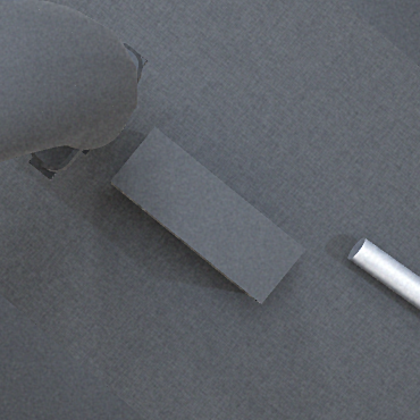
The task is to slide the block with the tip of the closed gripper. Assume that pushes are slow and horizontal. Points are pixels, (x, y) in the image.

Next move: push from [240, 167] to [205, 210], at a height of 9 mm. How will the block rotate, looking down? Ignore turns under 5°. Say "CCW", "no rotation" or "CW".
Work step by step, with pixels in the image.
In the image, it goes mostly down.
The center of mass is at [203, 215]. Projected to the push's height, it's at [199, 214].
The push's line passes through the center of mass.
Pushing down, through the center of mass, slides it with almost no turn.
Answer: no rotation
